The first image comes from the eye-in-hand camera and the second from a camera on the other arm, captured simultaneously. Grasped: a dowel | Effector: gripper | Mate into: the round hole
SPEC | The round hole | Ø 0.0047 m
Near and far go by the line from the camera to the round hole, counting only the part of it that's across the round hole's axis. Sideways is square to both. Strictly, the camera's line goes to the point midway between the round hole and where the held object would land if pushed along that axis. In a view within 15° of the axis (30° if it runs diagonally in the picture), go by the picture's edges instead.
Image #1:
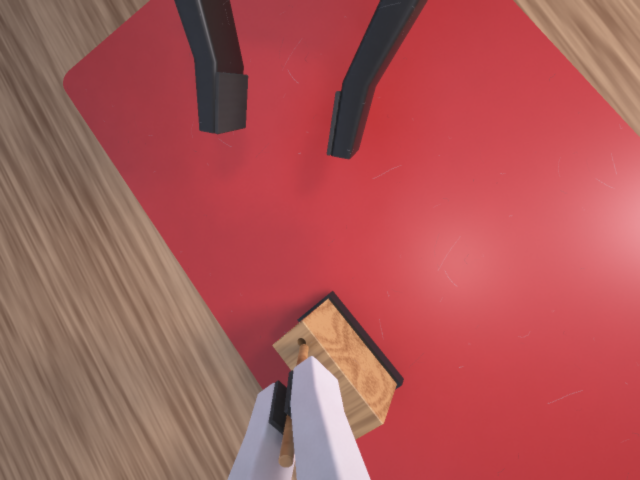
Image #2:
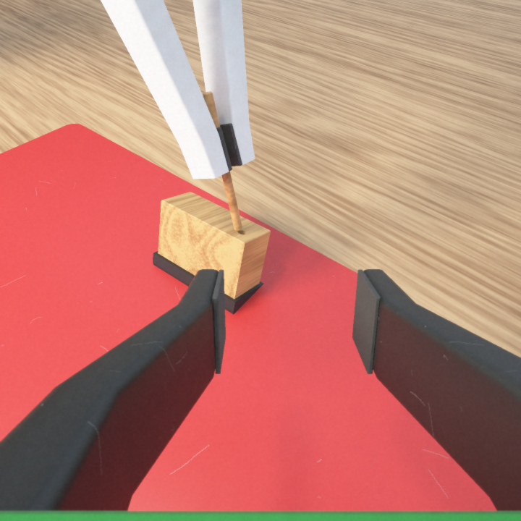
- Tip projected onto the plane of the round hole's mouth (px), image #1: (304, 347)
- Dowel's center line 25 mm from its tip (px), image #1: (299, 377)
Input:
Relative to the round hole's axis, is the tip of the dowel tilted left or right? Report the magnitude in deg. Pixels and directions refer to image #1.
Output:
Left, 16°
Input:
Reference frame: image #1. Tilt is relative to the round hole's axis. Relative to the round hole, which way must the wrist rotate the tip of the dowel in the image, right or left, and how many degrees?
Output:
Right, 16 degrees
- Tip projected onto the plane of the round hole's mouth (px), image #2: (238, 230)
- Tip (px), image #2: (238, 229)
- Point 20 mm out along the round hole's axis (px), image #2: (248, 197)
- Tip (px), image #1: (304, 347)
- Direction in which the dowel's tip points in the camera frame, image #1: [0.03, -0.19, 0.98]
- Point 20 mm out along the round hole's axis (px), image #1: (282, 361)
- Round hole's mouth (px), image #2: (242, 232)
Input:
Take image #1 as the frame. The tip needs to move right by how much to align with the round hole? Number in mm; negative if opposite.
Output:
-2.7
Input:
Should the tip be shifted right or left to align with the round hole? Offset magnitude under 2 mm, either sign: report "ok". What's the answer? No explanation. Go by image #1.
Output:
Left
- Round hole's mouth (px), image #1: (301, 342)
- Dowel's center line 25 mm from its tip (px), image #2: (228, 185)
